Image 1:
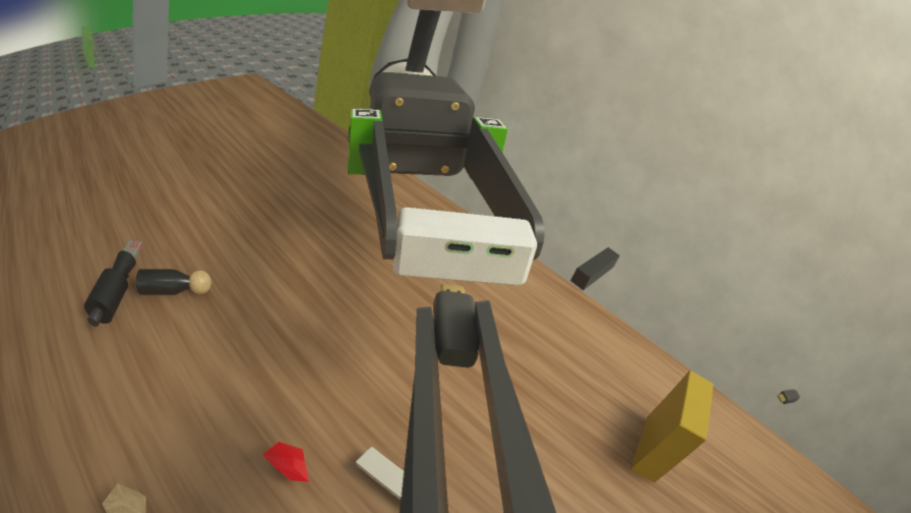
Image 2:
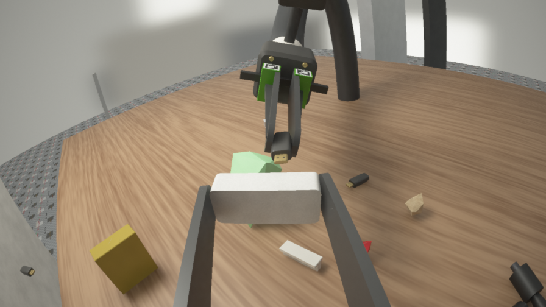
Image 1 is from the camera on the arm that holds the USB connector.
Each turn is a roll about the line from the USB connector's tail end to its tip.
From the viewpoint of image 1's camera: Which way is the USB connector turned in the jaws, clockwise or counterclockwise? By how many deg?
clockwise, 18 degrees
